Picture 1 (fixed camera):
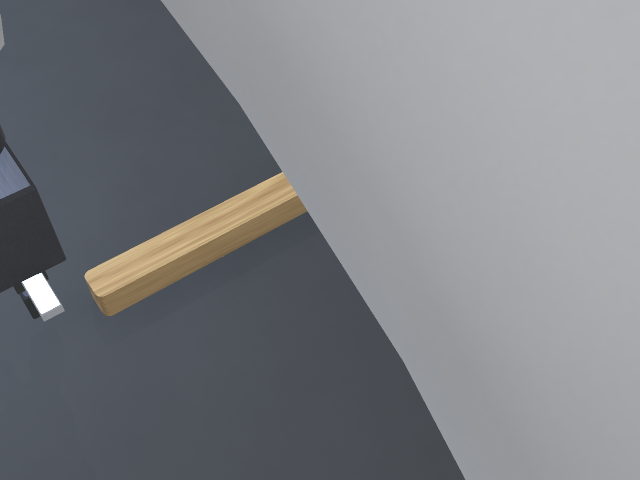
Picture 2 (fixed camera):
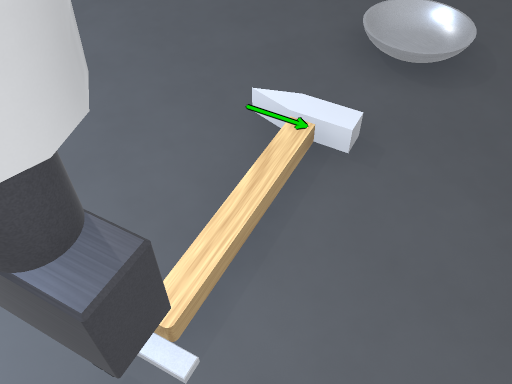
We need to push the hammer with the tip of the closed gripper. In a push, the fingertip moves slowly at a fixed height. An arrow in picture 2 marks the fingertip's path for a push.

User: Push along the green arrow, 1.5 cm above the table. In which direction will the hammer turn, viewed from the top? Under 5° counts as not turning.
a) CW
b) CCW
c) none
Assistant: c
